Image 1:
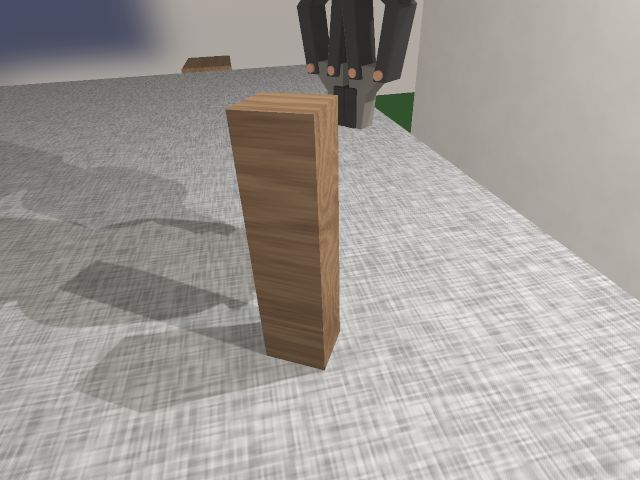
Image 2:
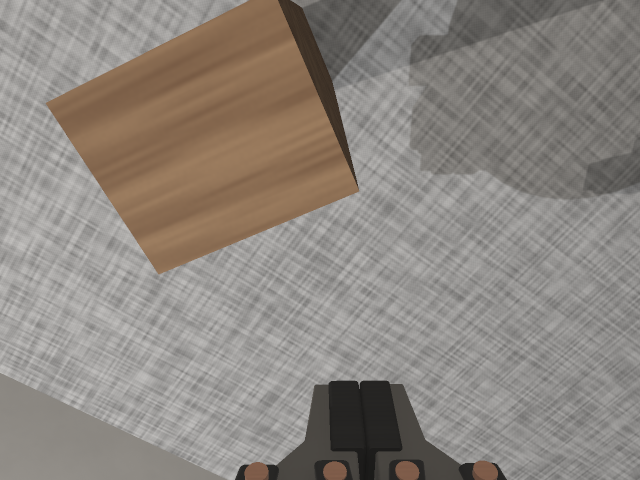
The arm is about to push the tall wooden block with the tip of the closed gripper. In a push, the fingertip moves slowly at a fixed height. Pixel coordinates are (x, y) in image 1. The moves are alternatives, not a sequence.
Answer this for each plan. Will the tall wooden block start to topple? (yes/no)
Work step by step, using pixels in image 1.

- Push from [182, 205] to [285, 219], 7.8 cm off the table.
Center of mass: [296, 247]
The push is 7.8 cm up, and the edge of the base is 1.6 cm past the center of mass.
Tipping takes table friction over about 0.2, and most tables have more.
Answer: yes

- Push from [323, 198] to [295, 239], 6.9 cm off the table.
Center of mass: [296, 247]
The push is 6.9 cm up, and the edge of the base is 1.4 cm past the center of mass.
Tipping takes table friction over about 0.2, and most tables have more.
Answer: yes
